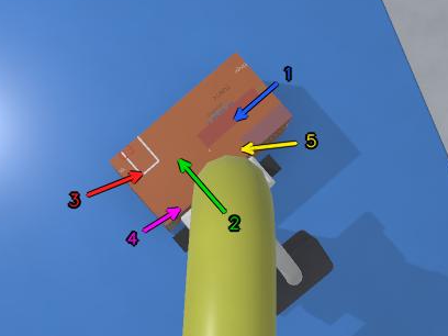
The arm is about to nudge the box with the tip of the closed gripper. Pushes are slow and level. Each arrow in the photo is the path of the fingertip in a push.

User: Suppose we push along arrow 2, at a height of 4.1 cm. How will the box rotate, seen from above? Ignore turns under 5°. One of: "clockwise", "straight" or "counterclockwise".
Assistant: clockwise
